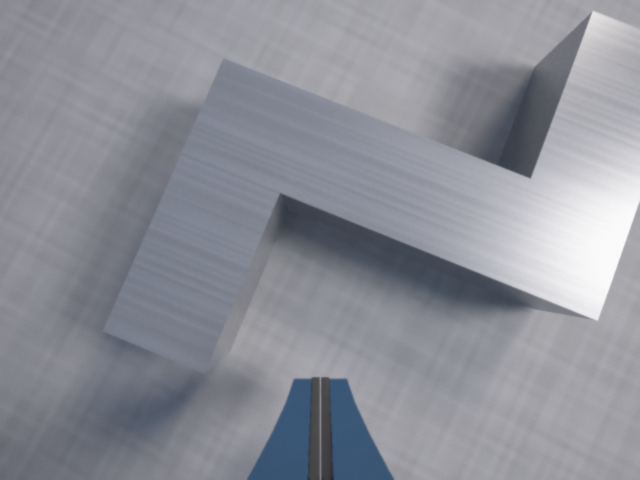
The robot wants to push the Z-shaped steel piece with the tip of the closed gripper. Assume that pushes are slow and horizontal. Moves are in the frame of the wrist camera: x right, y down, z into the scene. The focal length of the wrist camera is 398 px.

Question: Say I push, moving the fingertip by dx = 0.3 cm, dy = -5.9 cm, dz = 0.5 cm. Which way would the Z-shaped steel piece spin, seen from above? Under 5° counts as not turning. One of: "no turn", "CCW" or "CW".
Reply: CW

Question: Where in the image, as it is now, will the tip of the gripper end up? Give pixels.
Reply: (330, 156)

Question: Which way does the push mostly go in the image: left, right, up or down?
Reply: up

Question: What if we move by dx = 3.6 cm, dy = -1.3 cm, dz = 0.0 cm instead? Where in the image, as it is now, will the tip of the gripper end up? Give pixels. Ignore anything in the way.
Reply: (465, 340)
